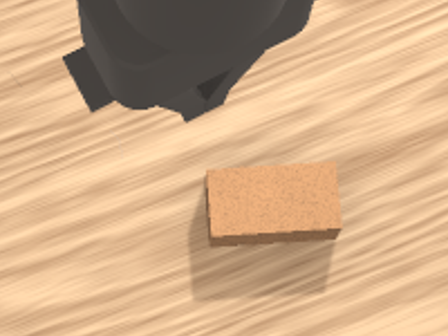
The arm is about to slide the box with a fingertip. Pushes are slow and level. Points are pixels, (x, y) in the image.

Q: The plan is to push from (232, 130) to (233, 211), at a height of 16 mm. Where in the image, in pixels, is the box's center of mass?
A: (271, 204)

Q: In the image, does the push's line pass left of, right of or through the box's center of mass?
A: Left of it

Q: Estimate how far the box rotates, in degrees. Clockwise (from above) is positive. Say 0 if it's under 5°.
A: -47
